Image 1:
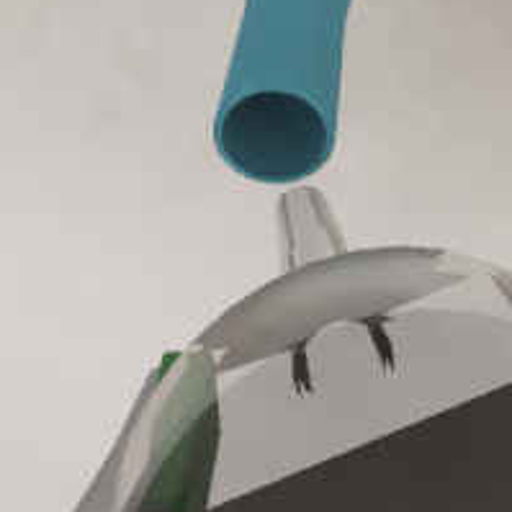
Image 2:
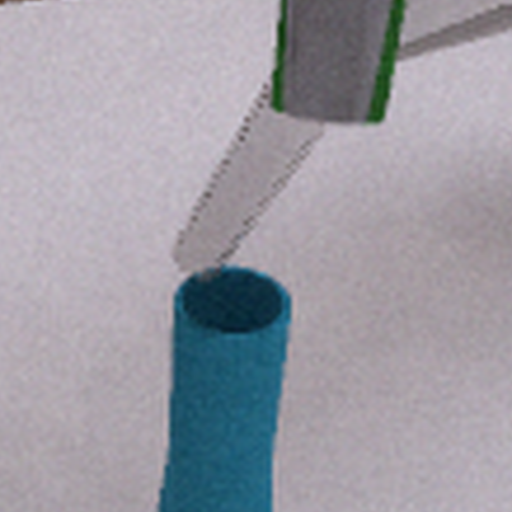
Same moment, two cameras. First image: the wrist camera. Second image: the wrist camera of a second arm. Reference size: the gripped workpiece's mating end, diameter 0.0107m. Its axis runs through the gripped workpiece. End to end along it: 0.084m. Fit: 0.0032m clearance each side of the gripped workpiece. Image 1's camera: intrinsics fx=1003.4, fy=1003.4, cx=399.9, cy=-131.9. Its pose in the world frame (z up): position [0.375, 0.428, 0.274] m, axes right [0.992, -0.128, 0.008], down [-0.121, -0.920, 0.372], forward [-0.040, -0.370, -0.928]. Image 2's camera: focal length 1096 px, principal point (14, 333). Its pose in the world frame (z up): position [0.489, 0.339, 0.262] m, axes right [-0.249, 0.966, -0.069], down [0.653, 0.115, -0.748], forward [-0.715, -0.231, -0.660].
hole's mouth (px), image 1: (274, 135)
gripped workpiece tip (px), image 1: (301, 214)
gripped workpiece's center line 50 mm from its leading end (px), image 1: (345, 371)
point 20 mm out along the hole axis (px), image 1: (258, 223)
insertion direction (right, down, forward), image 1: [-0.01, -0.37, 0.93]
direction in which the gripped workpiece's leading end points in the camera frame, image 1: [-0.19, 0.01, 0.98]
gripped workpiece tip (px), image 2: (197, 256)
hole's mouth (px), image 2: (232, 300)
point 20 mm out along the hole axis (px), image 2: (240, 202)
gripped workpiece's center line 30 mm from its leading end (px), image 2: (276, 136)
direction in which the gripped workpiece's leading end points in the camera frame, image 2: [-0.22, 0.49, 0.84]
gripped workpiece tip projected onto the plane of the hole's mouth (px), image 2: (194, 313)
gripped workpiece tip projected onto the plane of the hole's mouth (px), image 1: (308, 162)

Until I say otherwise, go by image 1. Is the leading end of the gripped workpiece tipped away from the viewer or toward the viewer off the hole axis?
away

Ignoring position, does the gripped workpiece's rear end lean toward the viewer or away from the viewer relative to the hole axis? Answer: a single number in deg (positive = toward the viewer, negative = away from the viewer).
24

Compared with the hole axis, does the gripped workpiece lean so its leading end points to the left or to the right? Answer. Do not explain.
left

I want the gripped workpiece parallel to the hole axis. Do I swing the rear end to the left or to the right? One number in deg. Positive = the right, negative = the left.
-7

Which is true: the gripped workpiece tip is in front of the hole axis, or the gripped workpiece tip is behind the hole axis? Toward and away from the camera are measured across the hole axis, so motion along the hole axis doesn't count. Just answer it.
behind

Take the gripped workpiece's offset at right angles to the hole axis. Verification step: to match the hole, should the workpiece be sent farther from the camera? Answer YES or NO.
NO

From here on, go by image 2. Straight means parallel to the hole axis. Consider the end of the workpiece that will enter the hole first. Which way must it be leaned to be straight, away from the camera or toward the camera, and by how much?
Toward the camera, 15°

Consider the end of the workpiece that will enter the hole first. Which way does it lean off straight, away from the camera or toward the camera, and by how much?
Away from the camera, 15°
